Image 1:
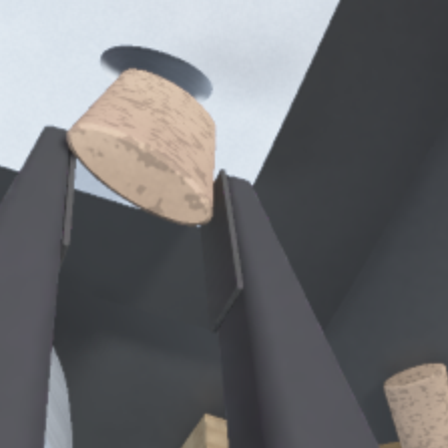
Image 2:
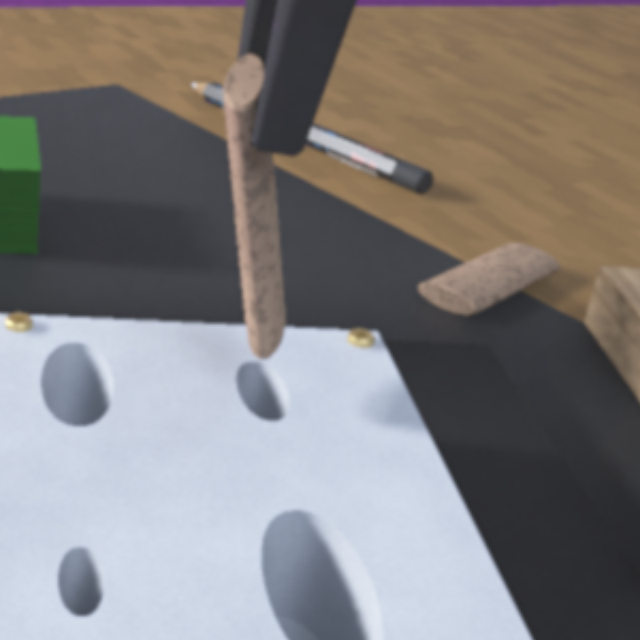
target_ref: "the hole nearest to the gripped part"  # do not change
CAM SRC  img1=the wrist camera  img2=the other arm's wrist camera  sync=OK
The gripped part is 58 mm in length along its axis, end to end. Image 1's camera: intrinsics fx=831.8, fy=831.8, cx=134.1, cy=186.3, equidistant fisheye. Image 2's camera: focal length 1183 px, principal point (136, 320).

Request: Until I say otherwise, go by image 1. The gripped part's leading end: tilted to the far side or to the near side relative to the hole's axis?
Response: Far side
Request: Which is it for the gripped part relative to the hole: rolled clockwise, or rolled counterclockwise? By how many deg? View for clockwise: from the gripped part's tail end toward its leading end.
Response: 12 degrees clockwise
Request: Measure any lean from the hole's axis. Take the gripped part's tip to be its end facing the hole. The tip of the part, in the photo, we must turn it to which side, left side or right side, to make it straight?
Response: left
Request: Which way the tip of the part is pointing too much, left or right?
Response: It points too much to the right.
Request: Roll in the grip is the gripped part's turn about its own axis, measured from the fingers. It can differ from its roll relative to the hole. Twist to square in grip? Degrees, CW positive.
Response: -14°
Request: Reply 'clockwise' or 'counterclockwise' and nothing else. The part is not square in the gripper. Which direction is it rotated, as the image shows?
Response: clockwise
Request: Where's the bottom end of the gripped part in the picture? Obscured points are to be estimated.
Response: (168, 103)
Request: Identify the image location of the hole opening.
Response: (156, 75)
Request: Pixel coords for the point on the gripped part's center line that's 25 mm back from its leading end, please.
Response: (158, 127)
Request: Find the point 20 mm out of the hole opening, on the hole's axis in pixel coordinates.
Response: (155, 116)
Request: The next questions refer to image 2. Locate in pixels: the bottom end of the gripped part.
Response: (266, 328)
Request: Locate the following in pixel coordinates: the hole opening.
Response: (262, 389)
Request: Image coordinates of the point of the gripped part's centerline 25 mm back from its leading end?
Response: (258, 229)
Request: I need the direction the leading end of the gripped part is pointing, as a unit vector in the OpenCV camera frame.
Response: [0.13, 0.79, 0.60]
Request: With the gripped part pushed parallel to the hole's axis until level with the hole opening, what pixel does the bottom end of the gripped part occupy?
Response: (258, 384)
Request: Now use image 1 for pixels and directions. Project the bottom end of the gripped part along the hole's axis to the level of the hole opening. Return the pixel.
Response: (168, 76)
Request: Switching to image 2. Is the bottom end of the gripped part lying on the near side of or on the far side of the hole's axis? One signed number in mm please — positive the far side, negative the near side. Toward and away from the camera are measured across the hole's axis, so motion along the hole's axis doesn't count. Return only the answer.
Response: 2.3
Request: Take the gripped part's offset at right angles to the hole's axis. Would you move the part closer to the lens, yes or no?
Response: Yes
